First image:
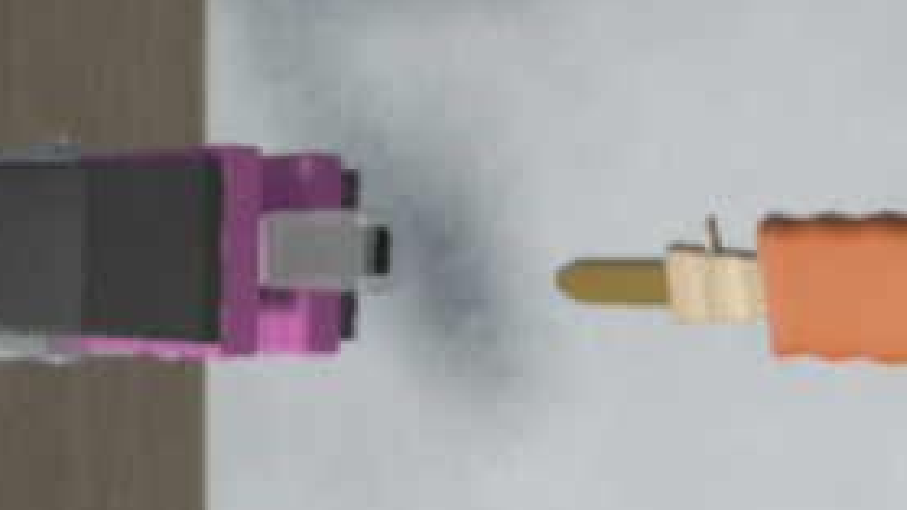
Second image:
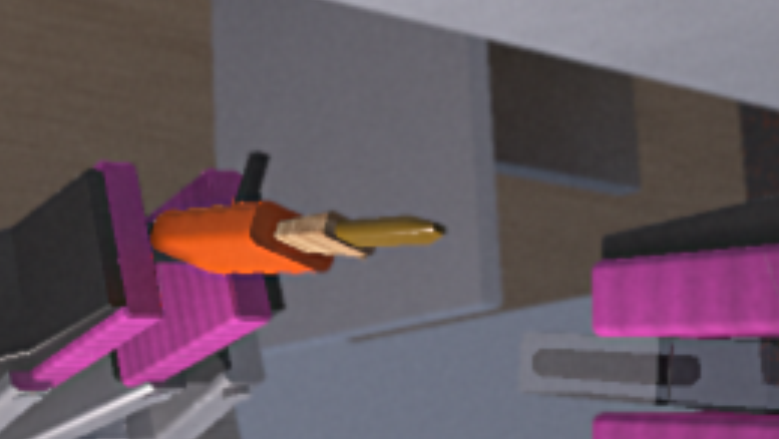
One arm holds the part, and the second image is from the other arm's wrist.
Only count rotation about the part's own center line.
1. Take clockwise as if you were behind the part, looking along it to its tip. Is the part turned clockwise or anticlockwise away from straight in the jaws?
anticlockwise
